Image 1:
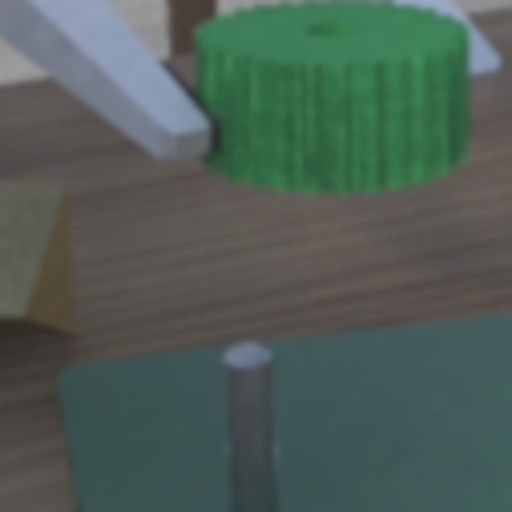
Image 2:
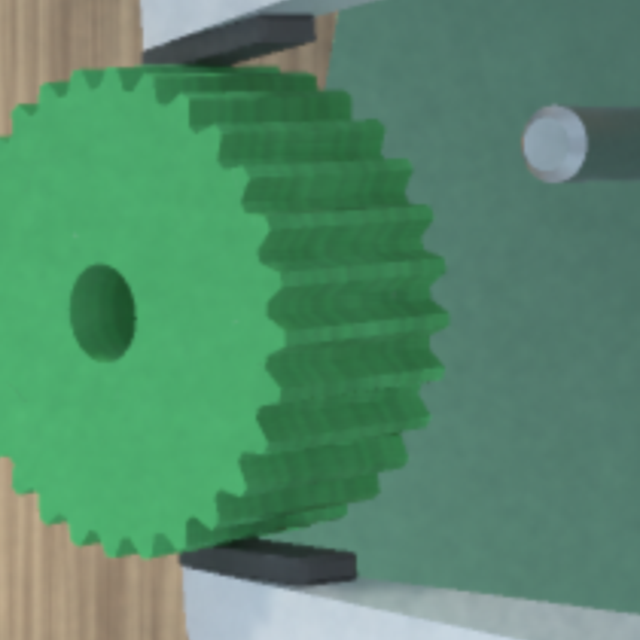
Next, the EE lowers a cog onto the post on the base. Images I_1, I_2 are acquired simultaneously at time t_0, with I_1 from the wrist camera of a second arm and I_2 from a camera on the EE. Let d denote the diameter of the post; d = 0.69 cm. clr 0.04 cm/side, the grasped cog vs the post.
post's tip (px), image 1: [247, 349]
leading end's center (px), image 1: [333, 150]
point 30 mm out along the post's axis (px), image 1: [237, 154]
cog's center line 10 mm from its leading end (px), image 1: [332, 82]
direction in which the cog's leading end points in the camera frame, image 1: [0.01, 0.96, 0.27]
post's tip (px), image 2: [546, 144]
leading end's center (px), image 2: [262, 297]
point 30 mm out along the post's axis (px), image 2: [312, 145]
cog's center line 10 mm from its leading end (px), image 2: [173, 306]
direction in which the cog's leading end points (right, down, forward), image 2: [0.81, -0.06, 0.58]
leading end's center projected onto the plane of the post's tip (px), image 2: [494, 282]
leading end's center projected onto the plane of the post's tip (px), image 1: [340, 346]

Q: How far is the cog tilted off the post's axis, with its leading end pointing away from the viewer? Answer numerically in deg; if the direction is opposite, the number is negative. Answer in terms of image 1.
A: -1

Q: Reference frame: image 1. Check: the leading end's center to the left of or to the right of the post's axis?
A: right

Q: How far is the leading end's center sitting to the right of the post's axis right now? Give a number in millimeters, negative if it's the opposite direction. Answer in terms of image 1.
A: 13.6

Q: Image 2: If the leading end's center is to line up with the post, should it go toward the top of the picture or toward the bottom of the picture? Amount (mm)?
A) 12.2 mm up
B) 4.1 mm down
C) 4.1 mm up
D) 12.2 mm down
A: A

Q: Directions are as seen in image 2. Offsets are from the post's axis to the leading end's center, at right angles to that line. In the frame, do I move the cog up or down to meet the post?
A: up
